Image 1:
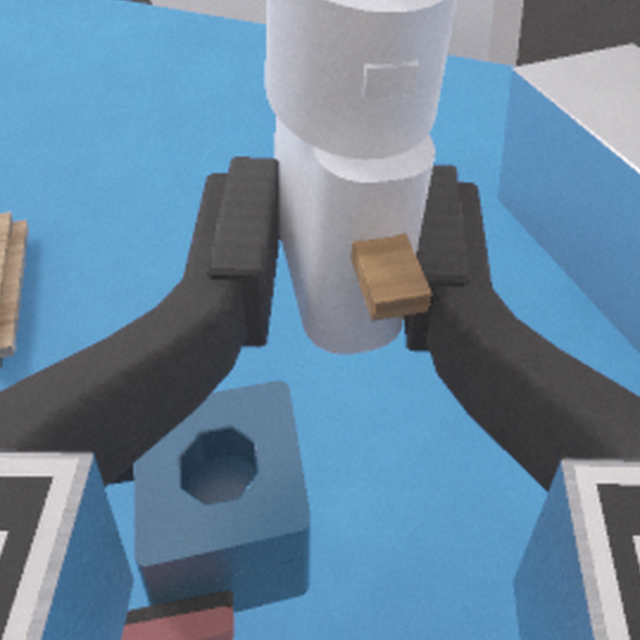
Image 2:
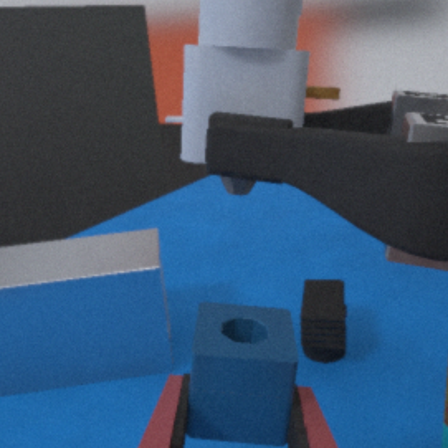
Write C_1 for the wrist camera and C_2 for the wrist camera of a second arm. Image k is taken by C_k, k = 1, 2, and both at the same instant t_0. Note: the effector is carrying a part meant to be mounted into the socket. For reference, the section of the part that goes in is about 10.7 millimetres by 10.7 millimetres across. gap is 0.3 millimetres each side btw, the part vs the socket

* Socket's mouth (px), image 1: (218, 464)
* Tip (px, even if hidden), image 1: (330, 299)
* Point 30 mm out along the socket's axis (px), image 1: (203, 348)
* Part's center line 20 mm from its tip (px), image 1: (340, 194)
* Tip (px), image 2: (237, 192)
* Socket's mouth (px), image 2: (244, 329)
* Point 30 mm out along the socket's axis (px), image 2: (256, 216)
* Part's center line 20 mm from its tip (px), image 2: (242, 115)
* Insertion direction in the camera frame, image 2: [-0.07, 0.94, 0.33]
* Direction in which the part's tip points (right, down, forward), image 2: [-0.05, 0.96, 0.29]
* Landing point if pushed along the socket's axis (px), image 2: (229, 295)
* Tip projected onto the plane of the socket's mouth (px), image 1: (326, 416)
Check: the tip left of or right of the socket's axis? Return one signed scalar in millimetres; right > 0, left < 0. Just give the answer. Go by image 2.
-5.0
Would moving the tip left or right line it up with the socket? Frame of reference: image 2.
Right
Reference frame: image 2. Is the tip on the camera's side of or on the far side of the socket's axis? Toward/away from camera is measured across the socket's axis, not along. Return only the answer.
Far side
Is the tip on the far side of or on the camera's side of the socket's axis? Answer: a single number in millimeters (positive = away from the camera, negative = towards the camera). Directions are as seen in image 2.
17.2
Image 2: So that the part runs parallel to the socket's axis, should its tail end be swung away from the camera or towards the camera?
Towards
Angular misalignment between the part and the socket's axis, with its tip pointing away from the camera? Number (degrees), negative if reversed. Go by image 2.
-3
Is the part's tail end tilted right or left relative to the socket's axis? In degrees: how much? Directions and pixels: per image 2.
1° left
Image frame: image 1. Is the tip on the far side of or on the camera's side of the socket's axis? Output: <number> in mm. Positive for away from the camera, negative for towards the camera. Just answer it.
5.9
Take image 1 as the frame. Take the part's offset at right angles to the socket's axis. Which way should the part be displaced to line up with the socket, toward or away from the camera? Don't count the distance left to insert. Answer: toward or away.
toward
